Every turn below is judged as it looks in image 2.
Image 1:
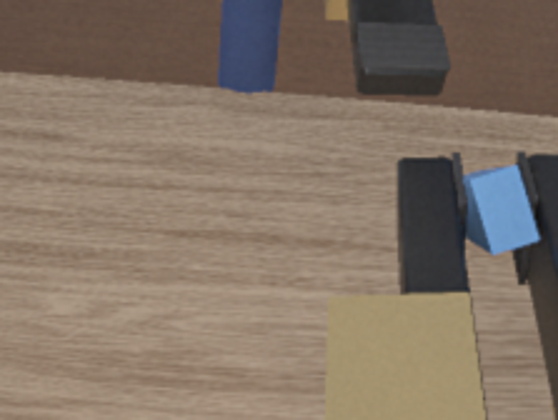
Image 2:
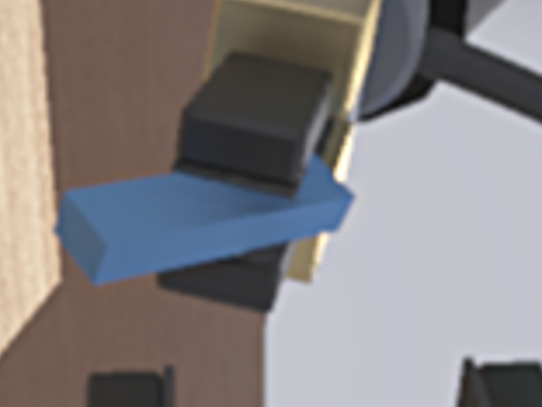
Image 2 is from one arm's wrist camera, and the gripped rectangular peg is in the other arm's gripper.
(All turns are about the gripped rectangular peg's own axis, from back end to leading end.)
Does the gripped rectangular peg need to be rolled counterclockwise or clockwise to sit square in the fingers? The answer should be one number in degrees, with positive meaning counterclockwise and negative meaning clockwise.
16
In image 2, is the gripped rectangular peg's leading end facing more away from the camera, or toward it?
Toward
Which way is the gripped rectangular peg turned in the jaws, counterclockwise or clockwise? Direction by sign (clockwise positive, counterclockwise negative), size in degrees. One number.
16
